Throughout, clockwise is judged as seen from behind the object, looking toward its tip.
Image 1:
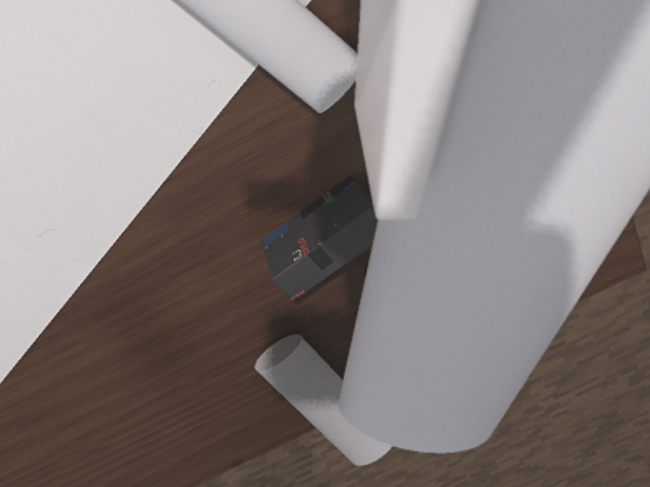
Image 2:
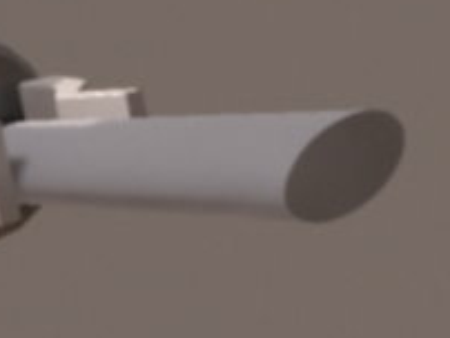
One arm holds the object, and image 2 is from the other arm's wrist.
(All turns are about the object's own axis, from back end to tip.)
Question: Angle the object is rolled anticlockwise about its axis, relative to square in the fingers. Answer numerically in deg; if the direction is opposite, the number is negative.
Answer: -8
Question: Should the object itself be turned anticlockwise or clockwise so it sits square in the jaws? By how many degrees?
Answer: 8° anticlockwise
